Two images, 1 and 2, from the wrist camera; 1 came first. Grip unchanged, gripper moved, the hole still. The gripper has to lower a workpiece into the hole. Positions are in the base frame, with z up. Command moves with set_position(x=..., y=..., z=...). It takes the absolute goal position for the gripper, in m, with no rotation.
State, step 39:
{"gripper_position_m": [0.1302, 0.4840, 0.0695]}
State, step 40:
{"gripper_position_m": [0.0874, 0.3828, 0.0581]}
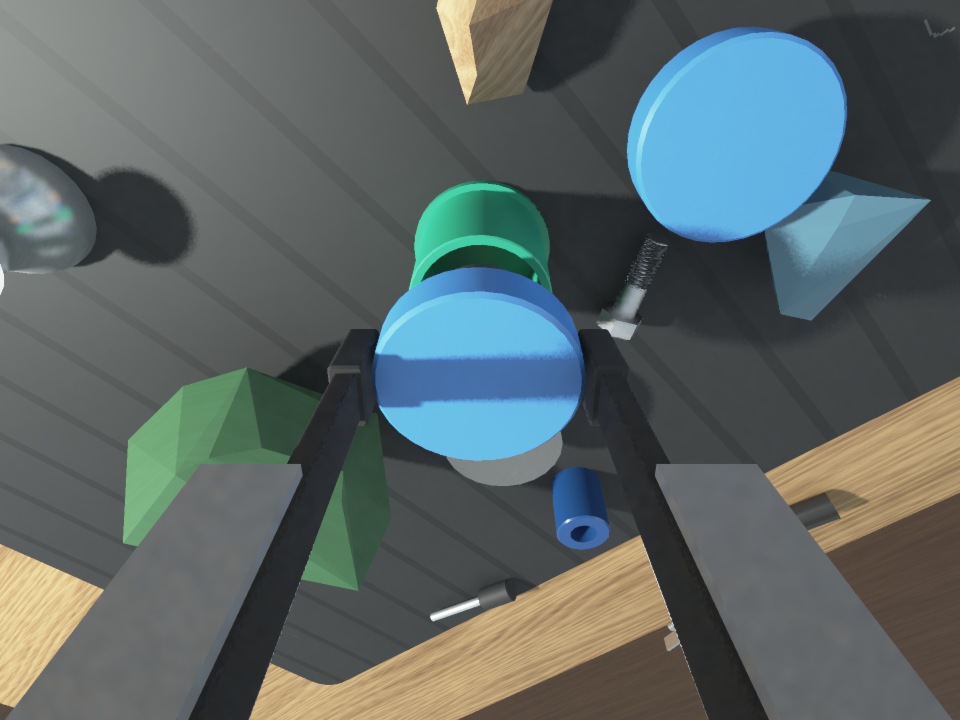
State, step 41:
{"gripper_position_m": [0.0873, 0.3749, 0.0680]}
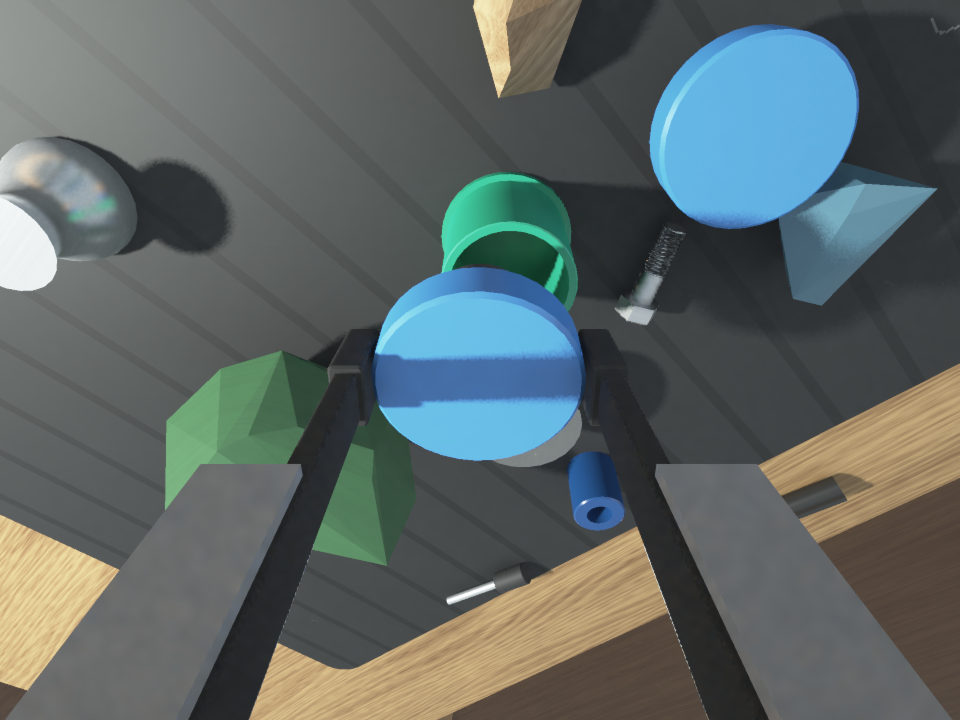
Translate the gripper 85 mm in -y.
set_position(x=0.0873, y=0.2899, z=0.0680)
